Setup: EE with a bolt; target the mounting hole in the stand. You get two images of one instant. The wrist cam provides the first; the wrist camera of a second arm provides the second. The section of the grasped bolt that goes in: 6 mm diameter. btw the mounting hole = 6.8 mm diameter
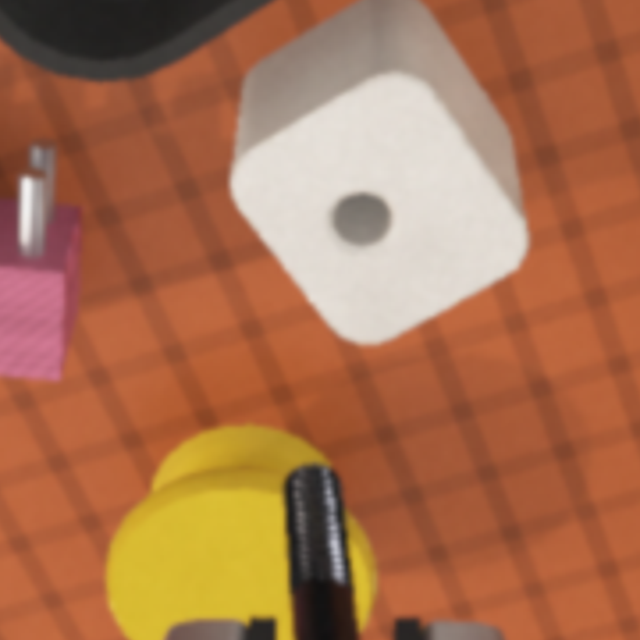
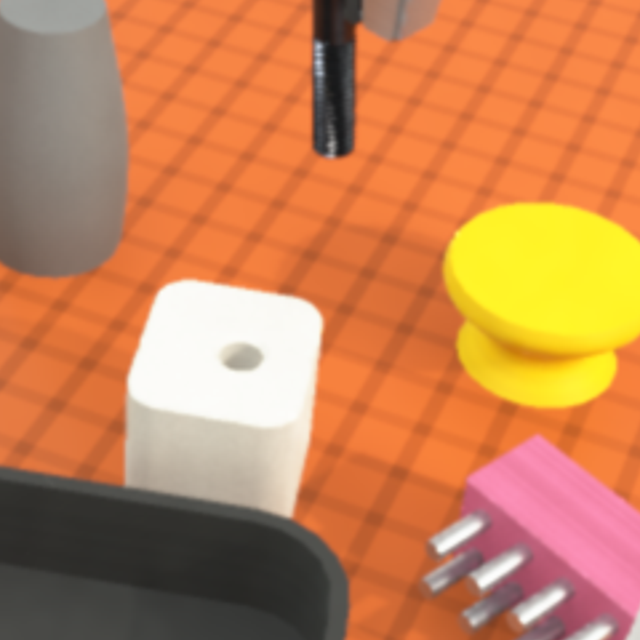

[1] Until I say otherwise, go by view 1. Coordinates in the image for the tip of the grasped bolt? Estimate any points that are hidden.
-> (312, 487)

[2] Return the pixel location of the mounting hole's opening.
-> (362, 223)

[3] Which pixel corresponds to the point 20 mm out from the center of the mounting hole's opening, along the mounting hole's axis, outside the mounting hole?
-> (364, 317)

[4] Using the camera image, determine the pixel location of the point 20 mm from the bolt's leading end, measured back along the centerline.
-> (324, 616)

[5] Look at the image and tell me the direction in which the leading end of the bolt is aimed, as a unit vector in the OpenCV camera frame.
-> [-0.07, -0.47, 0.88]

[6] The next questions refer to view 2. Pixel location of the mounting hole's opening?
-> (241, 352)

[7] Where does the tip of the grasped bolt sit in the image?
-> (333, 147)

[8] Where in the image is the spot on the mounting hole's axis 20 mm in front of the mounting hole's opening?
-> (249, 246)

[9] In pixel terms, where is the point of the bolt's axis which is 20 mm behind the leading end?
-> (334, 22)

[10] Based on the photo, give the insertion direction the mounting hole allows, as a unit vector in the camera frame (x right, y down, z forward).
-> [-0.06, 0.78, 0.62]

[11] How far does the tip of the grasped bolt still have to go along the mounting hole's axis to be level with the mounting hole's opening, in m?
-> 0.0349 m

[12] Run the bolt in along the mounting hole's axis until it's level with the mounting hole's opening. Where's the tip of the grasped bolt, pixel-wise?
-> (313, 338)

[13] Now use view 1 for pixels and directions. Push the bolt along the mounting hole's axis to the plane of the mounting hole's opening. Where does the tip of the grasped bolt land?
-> (317, 301)

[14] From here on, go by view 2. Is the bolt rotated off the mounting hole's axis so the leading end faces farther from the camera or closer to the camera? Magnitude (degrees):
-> closer, 0.7°

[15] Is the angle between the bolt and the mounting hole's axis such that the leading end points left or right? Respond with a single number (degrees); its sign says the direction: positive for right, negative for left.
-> 4.7

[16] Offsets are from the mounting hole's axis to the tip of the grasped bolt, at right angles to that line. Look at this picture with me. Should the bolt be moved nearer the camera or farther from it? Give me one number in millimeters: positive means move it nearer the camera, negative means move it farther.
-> +4.6 mm

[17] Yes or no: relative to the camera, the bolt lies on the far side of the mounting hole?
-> Yes

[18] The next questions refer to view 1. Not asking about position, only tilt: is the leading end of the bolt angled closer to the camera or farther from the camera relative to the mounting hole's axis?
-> farther
